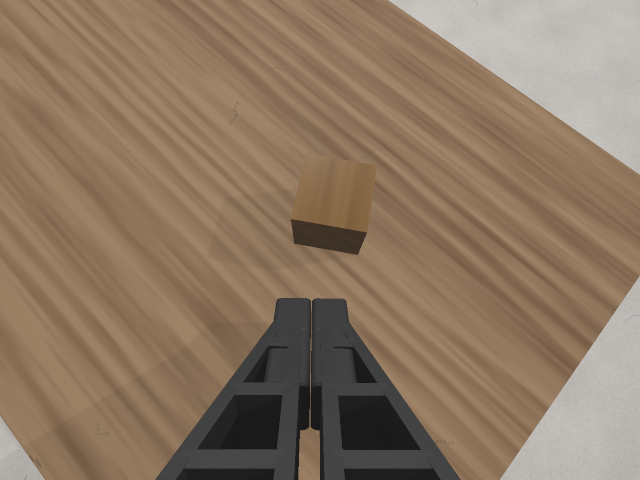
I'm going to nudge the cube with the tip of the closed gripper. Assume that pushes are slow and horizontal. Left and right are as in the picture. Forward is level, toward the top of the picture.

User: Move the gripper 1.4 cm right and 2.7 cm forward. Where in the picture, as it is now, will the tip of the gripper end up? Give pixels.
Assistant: [355, 235]

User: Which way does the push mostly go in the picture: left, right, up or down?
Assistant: up

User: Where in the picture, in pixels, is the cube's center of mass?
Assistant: [333, 206]

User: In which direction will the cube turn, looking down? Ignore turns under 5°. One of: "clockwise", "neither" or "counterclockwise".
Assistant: counterclockwise

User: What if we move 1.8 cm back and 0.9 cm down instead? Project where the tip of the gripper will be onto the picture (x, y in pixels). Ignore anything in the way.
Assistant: [310, 380]
